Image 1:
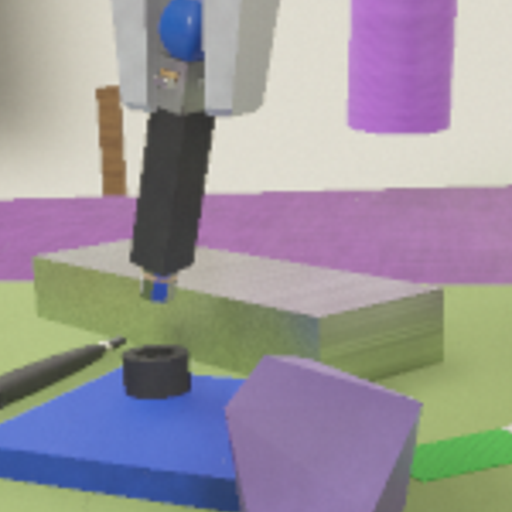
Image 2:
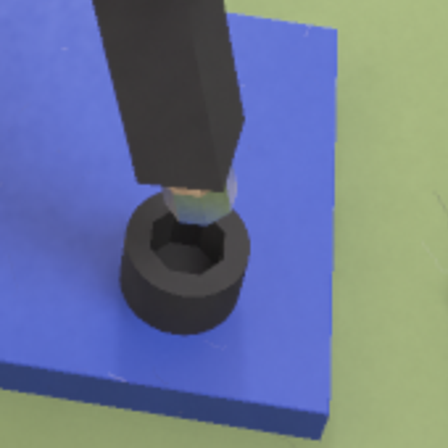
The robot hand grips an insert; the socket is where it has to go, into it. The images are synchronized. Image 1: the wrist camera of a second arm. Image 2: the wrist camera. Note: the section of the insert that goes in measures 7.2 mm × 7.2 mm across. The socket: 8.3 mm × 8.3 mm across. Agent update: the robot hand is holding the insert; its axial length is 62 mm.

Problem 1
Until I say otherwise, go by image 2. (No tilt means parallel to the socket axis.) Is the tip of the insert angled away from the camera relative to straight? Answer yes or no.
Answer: no
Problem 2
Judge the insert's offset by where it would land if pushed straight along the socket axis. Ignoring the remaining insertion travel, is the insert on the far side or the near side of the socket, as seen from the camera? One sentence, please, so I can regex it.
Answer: It is on the near side.
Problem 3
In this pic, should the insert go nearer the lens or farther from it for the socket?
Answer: Farther
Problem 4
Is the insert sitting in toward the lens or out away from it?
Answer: in
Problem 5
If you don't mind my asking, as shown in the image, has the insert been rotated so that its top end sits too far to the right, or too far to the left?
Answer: Its top end sits 16° too far to the left.
